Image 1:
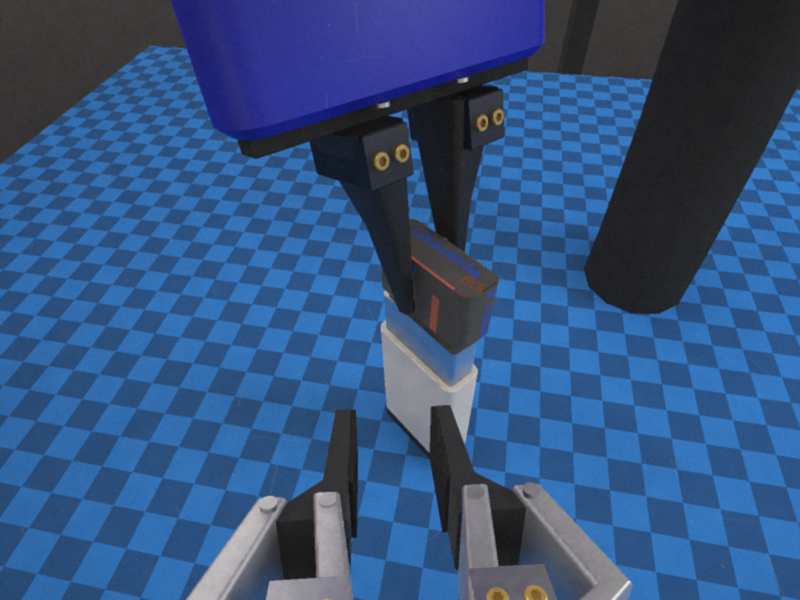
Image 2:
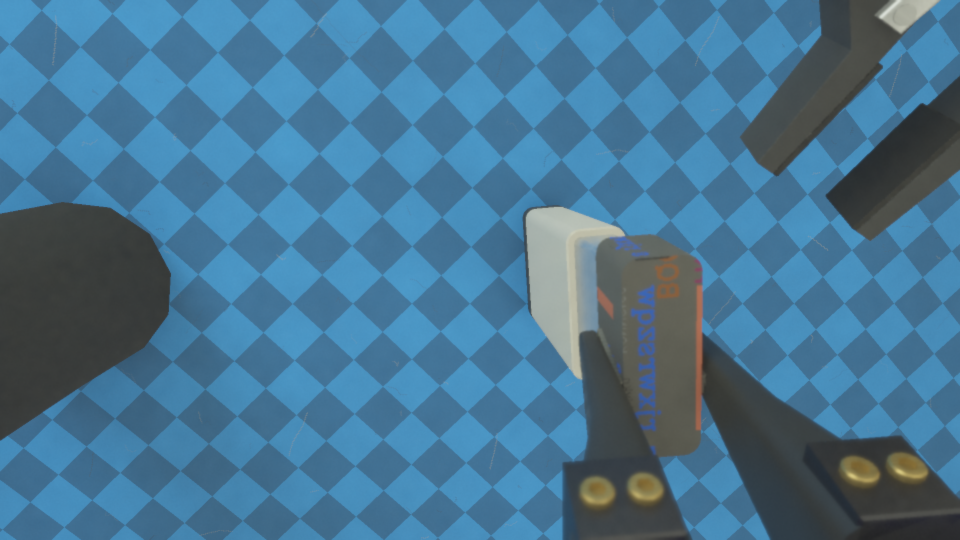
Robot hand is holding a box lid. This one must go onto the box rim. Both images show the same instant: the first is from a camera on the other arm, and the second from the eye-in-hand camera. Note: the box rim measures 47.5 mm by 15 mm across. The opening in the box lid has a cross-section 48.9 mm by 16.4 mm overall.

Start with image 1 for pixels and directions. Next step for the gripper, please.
Swing the box lid's tail end 5° closer to the camera, pivoting on its leading end. Shift the box lid 1.6 mm left and 1.8 mm farther from the camera. Then push it straight on.

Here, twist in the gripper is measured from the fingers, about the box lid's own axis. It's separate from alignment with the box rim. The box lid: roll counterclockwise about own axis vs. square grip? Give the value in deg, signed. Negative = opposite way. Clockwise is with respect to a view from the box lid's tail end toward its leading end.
0
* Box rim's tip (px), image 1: (428, 314)
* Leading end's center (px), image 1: (432, 307)
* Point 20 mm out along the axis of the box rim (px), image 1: (430, 282)
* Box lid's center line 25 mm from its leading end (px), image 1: (437, 261)
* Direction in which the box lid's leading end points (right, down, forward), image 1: [-0.03, 0.72, 0.70]
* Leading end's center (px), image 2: (631, 323)
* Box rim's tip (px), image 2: (622, 325)
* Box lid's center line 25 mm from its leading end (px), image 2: (658, 355)
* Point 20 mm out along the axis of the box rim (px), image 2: (647, 346)
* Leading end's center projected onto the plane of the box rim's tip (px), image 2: (623, 317)
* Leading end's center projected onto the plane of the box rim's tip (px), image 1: (432, 317)
